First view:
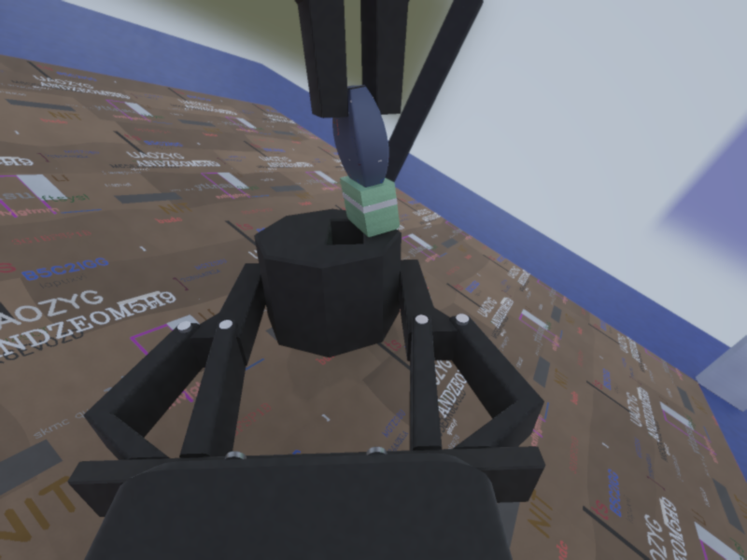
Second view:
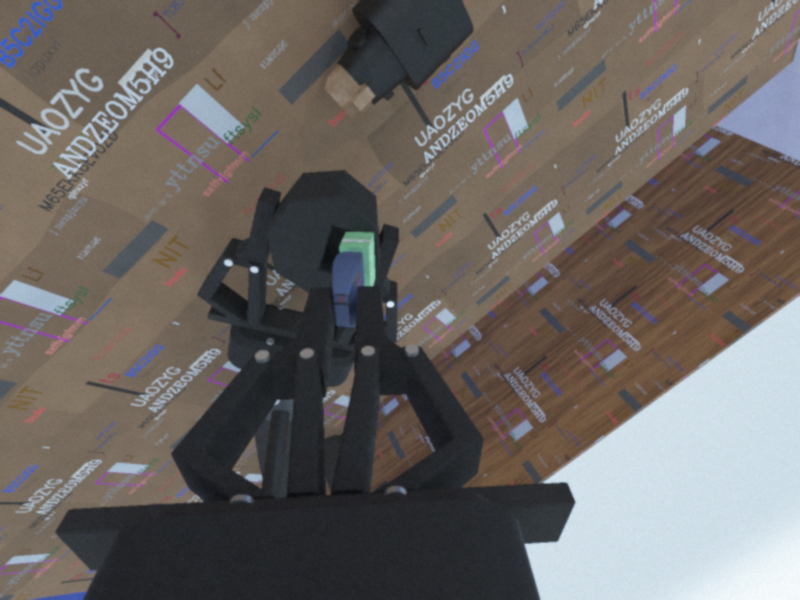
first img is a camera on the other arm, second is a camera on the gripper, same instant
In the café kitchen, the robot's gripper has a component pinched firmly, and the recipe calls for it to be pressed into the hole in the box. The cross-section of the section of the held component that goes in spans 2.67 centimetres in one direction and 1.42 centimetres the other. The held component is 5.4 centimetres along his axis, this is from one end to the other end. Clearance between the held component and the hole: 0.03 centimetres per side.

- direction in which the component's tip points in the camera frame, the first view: [0.15, 0.87, 0.48]
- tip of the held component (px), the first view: (372, 223)
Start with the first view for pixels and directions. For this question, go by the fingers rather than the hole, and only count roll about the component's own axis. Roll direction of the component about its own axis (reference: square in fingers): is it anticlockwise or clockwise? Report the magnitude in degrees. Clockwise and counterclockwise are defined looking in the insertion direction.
0 degrees
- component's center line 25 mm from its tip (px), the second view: (353, 277)
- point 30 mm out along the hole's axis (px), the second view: (335, 283)
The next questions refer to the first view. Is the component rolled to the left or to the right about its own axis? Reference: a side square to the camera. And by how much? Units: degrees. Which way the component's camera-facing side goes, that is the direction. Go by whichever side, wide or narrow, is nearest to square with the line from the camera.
18 degrees right
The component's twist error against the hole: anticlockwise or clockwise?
The twist error is anticlockwise.
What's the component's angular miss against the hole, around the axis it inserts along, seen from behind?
20 degrees counterclockwise
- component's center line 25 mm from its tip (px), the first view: (363, 166)
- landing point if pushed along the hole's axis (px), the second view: (361, 252)
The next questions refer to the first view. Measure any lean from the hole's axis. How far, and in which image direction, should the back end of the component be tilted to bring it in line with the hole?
8° to the right
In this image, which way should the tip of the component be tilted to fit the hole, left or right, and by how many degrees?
Left, 8 degrees
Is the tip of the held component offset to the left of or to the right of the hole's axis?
right
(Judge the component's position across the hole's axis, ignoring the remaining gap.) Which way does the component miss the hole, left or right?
right
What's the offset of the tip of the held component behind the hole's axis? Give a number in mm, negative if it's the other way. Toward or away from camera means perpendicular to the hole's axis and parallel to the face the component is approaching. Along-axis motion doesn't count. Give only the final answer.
+3.4
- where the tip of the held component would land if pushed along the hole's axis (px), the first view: (372, 227)
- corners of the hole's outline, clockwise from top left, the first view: (330, 219), (363, 219), (363, 243), (326, 244)
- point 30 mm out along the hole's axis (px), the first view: (342, 158)
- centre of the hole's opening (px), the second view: (339, 252)
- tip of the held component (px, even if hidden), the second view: (361, 254)
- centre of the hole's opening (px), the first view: (345, 230)
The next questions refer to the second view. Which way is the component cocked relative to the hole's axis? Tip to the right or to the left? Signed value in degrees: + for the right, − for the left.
+8
